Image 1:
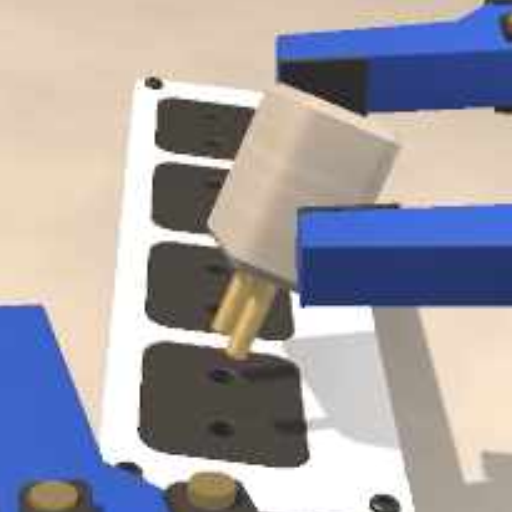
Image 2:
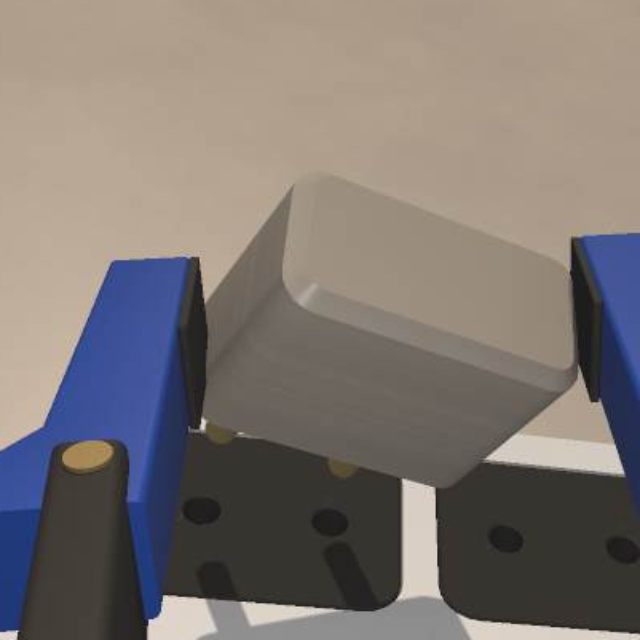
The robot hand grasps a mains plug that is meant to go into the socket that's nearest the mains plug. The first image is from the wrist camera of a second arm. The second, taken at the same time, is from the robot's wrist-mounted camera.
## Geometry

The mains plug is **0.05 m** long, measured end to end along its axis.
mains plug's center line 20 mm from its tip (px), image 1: x=269, y=250
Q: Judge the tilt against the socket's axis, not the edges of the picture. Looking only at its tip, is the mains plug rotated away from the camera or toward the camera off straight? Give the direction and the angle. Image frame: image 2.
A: Away from the camera, 15°
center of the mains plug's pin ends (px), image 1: x=226, y=344
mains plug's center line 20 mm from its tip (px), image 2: x=340, y=386
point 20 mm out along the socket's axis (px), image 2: x=282, y=418
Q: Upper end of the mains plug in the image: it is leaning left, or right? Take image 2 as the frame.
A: right
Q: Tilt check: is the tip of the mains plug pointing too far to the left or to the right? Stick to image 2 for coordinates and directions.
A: left
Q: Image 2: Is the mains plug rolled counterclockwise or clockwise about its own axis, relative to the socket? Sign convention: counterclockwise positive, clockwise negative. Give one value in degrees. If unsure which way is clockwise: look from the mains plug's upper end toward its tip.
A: 2
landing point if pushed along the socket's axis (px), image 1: x=216, y=398
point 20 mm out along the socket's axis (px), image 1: x=239, y=314
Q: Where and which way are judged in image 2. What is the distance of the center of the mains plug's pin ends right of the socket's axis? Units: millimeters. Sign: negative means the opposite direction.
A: 0.4
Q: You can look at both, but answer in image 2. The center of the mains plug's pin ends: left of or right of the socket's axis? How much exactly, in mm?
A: 0.4 mm right
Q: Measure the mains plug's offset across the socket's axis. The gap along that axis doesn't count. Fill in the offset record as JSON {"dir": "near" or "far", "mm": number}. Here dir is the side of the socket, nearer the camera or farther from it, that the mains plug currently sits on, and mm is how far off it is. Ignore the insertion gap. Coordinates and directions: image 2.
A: {"dir": "far", "mm": 1.2}
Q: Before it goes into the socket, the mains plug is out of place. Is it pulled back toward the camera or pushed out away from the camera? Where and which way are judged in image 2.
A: Pushed out
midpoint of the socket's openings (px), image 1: x=222, y=400
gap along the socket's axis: 12.8 mm
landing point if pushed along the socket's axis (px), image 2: x=270, y=509
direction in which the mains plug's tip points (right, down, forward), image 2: [-0.53, 0.51, 0.68]
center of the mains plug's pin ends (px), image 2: x=280, y=448
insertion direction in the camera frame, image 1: [-0.10, 0.85, 0.52]
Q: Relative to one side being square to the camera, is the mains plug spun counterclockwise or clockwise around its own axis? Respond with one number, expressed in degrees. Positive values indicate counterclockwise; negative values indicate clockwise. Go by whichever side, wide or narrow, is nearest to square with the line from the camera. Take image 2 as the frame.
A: 32
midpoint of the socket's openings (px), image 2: x=266, y=515
